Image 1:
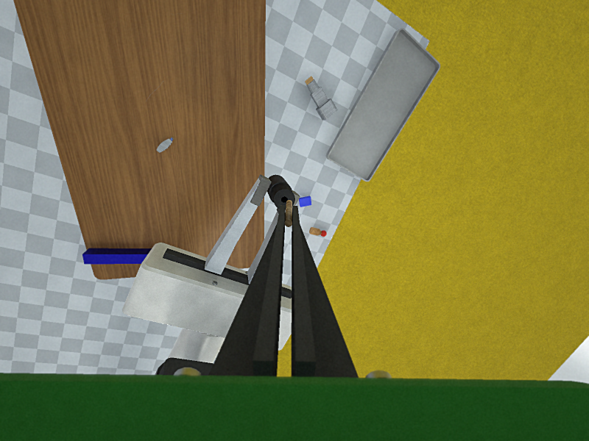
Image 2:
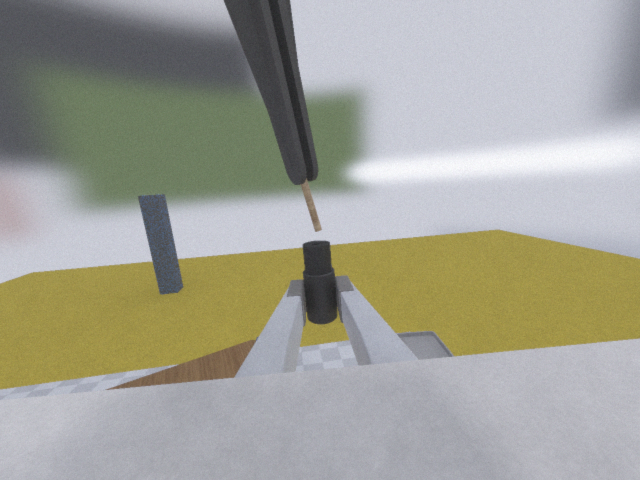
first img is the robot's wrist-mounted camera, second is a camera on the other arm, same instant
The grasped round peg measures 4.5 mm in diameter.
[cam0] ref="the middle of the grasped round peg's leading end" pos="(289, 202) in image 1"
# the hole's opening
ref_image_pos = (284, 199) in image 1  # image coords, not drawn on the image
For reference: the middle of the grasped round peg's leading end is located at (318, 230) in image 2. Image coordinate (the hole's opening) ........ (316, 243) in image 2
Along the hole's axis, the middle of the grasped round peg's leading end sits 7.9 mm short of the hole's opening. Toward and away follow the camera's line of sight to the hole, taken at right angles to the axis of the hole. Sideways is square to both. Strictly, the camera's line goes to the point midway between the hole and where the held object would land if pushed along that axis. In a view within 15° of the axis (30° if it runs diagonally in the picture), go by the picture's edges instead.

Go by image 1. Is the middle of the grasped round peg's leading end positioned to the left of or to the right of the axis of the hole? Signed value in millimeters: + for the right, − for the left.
+1.9
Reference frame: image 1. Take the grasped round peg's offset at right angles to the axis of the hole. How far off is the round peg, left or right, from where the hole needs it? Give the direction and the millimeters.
1.9 mm right
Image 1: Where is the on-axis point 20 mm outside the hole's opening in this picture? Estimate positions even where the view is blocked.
(289, 207)
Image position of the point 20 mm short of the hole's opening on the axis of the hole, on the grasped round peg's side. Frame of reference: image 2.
(313, 211)
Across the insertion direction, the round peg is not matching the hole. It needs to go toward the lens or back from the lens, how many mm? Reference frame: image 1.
Toward the lens, 1.4 mm.
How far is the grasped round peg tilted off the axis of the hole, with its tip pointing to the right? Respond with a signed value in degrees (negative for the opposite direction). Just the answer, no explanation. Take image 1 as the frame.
+8
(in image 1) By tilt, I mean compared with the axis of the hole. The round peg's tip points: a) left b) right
b
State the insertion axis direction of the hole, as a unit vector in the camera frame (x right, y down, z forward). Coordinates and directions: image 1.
[-0.21, -0.36, 0.91]
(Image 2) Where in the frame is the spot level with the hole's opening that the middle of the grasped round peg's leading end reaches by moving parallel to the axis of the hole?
(319, 243)
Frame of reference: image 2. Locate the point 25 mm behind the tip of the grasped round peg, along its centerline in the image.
(306, 190)
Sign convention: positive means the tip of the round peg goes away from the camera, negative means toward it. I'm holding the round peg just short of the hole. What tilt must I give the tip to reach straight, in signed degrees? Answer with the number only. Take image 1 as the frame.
-9
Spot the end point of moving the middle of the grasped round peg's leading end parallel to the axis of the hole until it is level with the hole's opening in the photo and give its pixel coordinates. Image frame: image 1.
(287, 199)
